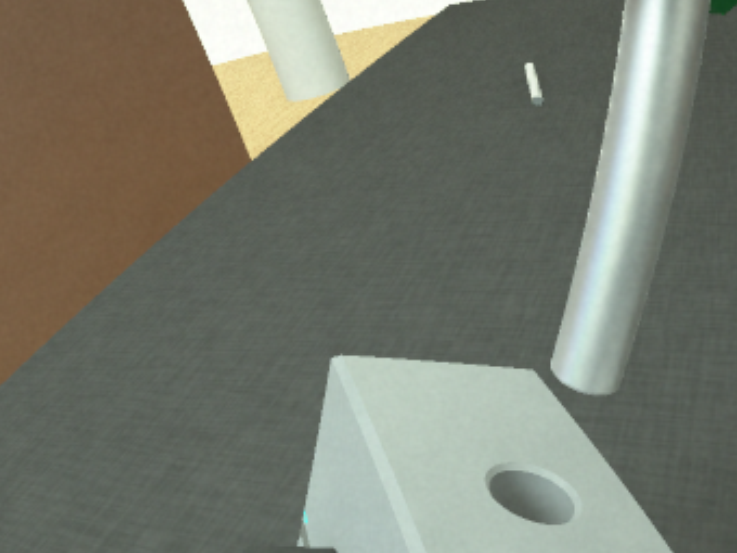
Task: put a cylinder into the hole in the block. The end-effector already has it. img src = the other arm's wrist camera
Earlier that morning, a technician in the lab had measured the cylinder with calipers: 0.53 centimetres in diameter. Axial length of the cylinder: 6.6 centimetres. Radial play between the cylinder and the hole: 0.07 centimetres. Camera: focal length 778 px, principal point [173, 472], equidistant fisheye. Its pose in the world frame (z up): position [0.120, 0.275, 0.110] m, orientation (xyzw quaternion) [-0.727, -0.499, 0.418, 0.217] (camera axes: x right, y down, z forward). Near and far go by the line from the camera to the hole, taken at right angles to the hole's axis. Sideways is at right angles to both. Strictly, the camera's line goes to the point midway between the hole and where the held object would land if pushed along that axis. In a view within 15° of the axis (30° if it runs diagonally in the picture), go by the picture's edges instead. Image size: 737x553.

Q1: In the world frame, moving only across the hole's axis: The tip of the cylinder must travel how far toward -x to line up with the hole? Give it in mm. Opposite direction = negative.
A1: -2.1
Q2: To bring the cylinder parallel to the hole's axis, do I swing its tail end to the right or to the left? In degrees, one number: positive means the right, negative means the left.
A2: 1
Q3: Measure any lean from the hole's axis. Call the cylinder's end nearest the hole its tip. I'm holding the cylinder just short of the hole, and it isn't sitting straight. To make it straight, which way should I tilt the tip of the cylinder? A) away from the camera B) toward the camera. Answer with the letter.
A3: B
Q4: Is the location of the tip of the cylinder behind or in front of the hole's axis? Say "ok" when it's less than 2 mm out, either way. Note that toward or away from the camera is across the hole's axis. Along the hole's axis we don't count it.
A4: Behind
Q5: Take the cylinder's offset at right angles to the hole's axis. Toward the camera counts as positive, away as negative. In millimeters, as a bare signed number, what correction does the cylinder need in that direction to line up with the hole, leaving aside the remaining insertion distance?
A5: 3.6
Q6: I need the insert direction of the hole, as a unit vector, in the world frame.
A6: [-0.03, -0.44, -0.90]
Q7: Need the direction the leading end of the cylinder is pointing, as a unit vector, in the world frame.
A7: [-0.05, -0.41, -0.91]
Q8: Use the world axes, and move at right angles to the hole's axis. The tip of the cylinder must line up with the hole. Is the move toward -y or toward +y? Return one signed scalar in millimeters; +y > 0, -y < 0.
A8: -2.7
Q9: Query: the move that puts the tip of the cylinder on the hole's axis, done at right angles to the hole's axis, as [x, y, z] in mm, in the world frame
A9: [2.1, -2.7, 1.2]
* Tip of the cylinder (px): [583, 379]
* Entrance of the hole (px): [533, 492]
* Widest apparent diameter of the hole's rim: 91 px
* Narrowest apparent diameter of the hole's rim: 47 px
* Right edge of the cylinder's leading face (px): [617, 391]
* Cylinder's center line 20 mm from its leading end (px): [651, 102]
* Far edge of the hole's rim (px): [541, 471]
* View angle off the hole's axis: 60°
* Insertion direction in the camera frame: [-0.05, 0.82, 0.57]
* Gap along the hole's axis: 8.1 mm
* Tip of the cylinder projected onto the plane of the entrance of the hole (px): [551, 473]
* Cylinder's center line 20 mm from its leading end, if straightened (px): [656, 102]
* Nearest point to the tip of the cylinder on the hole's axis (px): [567, 393]
